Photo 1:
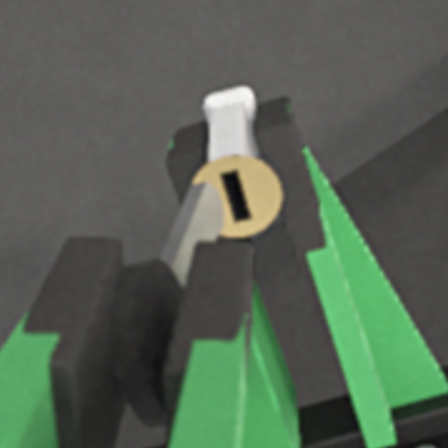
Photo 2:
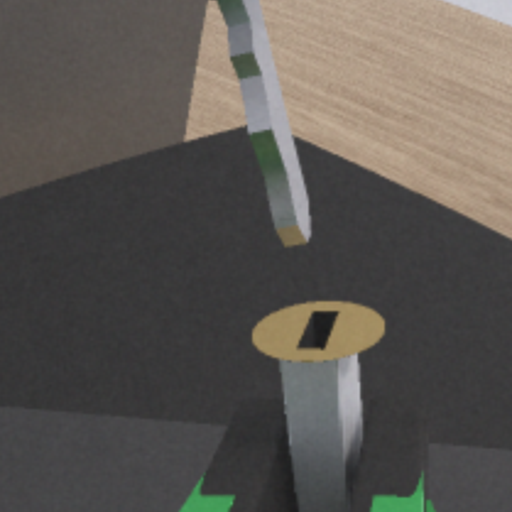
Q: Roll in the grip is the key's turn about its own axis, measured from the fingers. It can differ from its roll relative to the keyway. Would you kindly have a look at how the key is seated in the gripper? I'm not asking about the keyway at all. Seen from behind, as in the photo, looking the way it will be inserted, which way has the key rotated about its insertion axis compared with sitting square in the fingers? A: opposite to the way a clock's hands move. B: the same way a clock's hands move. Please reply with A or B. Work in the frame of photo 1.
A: A
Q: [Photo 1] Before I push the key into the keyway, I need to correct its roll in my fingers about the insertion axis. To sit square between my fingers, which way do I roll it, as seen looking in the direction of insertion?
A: Clockwise
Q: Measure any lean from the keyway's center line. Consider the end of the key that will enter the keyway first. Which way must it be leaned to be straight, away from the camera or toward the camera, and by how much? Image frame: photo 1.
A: Away from the camera, 3.6°
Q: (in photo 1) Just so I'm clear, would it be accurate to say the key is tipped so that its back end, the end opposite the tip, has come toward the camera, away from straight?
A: No
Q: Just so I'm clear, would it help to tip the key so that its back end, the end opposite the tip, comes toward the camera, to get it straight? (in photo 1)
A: Yes
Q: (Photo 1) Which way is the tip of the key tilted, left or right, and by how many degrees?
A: Right, 8.8 degrees
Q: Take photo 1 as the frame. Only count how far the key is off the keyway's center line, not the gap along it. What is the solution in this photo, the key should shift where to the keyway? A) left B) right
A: B
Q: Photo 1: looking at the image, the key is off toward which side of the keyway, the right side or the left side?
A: the left side
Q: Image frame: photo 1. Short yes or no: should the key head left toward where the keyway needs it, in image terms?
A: No
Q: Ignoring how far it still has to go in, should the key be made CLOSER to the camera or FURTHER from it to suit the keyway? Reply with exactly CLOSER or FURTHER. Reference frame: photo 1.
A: FURTHER
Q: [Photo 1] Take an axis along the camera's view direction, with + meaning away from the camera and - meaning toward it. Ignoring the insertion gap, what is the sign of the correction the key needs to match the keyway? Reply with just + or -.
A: +
